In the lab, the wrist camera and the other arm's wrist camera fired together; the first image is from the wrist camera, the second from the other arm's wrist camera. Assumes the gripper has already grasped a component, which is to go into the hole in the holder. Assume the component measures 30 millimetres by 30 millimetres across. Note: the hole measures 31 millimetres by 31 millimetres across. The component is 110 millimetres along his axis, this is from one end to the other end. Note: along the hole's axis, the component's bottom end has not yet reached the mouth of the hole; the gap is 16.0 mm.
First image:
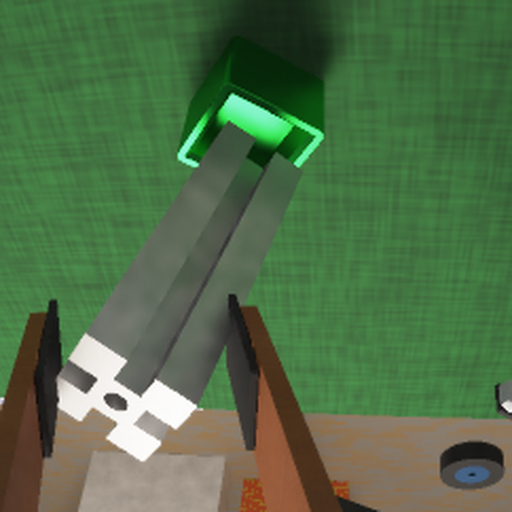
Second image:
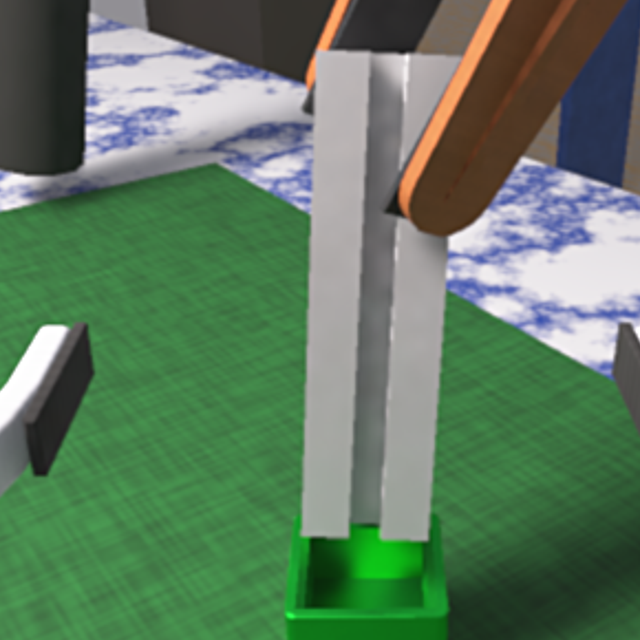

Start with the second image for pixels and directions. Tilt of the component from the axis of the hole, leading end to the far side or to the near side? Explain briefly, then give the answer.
If it were straight, the component would be seen about 52° from end-on
It's seen about 66° from end-on
Its tail end leans 66 - 52 = 14° to the far side, so its leading end points to the near side
=> Near side

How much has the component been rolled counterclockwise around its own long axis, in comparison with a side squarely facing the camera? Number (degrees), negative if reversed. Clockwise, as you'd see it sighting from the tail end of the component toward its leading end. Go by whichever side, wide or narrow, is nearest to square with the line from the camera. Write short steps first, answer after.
Across its leading end, its midline runs from [304, 509] to [423, 514]
Square to the camera, that would run from [304, 508] to [423, 515]
So it's rolled about 2° counterclockwise
=> +2

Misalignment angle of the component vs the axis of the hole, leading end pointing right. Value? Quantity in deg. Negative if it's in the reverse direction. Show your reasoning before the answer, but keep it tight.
Leading end at [364, 511]
50 mm back along its center line: [373, 318]
If it were straight, that would be at [360, 337]
The difference has a component of 14.0 px right
At about 4.32 px/mm, that's 14.0 / 4.32 = 3.2 mm
Its tail end leans asin(3.2 / 50) = 4° that way, so its leading end points left
=> -4

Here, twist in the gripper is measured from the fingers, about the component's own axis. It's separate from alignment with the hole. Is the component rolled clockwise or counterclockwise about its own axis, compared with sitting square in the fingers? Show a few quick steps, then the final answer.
Across its leading end, its midline runs from [304, 509] to [423, 514]
Square in the fingers, that would run from [310, 521] to [415, 502]
So it's rolled about 27° clockwise
=> Clockwise
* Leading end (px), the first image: [244, 175]
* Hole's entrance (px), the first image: [248, 146]
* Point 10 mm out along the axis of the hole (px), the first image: [246, 163]
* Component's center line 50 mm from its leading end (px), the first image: [197, 258]
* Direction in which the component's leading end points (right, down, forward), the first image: [0.36, -0.63, 0.68]
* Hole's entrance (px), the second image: [366, 560]
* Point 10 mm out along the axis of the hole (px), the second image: [365, 530]
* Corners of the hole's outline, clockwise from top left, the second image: [309, 523], [423, 522], [429, 602], [303, 603]
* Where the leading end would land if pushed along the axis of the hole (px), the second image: [365, 560]
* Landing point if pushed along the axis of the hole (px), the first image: [248, 146]
